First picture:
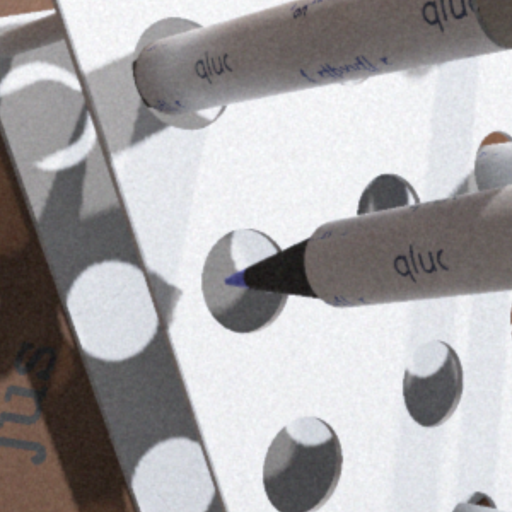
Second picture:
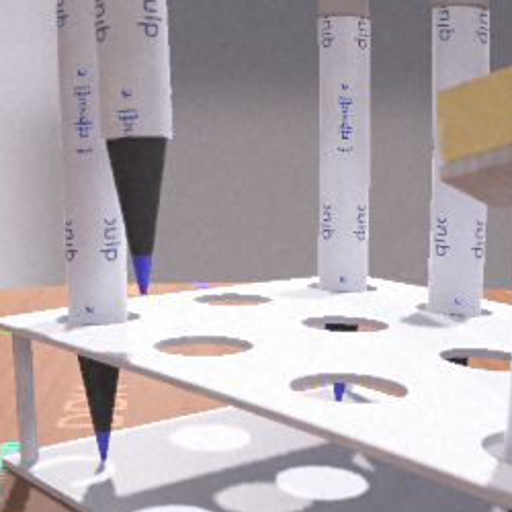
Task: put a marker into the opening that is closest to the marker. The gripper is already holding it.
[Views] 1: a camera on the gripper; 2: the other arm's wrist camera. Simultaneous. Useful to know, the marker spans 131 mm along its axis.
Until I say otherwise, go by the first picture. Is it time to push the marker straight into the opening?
No. Tilt the marker's tail end 5° down in the image, pivoting on its leading end. Move the marker 12.5 mm away from the camera. Then push it straight in.
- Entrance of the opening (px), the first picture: (247, 281)
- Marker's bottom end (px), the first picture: (227, 281)
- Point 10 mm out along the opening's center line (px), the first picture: (277, 281)
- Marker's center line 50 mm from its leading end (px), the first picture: (416, 252)
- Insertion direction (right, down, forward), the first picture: [-0.76, 0.00, 0.65]
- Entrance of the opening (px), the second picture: (203, 345)
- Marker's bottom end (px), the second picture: (143, 294)
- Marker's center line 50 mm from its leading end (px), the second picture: (132, 54)
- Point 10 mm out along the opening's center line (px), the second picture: (202, 298)
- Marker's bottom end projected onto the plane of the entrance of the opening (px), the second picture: (145, 349)
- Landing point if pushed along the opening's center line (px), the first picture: (193, 280)

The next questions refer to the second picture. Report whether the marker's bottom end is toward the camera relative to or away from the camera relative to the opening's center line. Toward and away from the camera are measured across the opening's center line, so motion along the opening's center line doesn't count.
Toward
